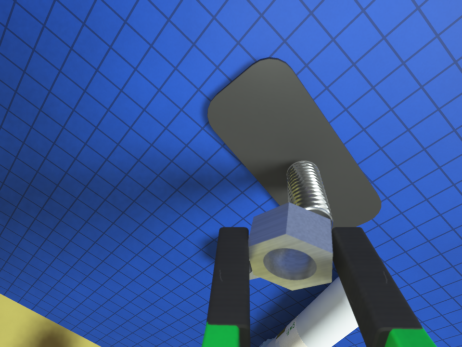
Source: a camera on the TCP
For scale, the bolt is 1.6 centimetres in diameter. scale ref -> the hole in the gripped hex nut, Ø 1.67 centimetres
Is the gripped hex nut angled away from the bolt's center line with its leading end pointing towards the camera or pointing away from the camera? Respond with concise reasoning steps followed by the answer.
If it were straight, the gripped hex nut would be seen about 43° from end-on
It's seen about 49° from end-on
Its rear end leans 49 - 43 = 6° away from the camera, so its leading end points towards the camera
Answer: Towards
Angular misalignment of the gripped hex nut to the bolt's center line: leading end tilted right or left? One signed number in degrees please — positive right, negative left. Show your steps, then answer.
Leading end at (291, 232)
10 mm back along its center line: (290, 255)
If it were straight, that would be at (293, 253)
The difference has a component of 4.0 px left
At about 3.11 px/mm, that's 4.0 / 3.11 = 1.3 mm
Its rear end leans asin(1.3 / 10) = 7° that way, so its leading end points right
Answer: 7
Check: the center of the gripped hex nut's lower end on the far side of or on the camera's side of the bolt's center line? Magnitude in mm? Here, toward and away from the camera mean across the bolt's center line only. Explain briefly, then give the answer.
Leading end at (291, 232), bolt at (311, 224)
Gap along the axis ≈ 5.8 mm
Pushed straight on, it lands at (290, 221)
Its miss has a component of 5.2 px towards the camera
Scale that way ≈ 2.05 px/mm
Offset = 5.2 / 2.05 = 2.5 mm
Answer: 2.5 mm to the camera's side
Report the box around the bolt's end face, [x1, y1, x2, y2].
[291, 209, 331, 238]
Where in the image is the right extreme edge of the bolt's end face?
(332, 222)
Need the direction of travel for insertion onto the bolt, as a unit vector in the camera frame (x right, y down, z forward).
[0.13, -0.52, 0.85]
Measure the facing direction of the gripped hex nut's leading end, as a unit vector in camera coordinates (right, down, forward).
[0.23, -0.61, 0.76]
